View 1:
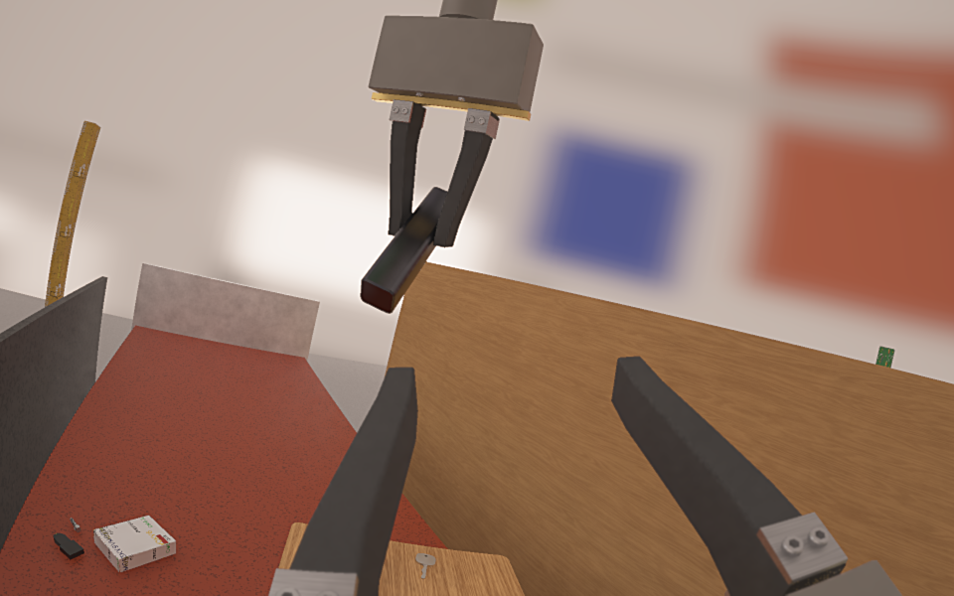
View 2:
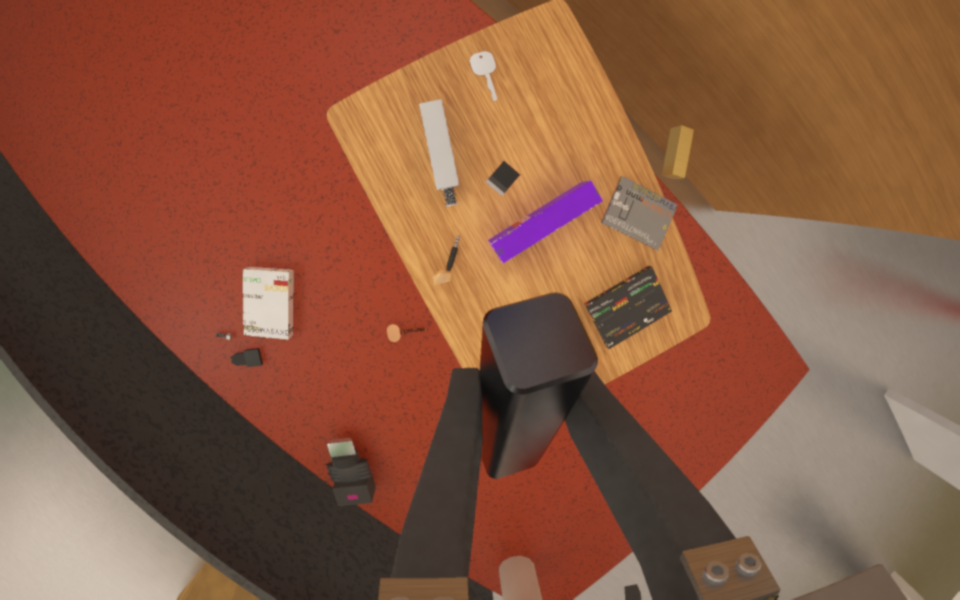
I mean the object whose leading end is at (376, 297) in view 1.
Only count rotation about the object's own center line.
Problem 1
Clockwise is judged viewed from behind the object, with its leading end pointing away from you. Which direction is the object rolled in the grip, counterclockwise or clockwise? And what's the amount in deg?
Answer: Counterclockwise, 14.9°

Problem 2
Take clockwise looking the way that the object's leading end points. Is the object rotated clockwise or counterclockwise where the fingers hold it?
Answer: Counterclockwise

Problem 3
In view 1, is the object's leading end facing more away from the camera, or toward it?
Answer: Toward
